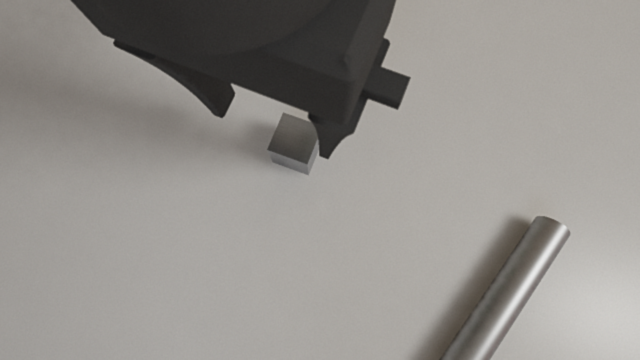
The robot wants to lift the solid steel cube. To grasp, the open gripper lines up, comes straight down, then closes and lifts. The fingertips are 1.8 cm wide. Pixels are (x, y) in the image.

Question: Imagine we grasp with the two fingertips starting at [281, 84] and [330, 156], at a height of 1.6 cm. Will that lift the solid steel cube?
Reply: No
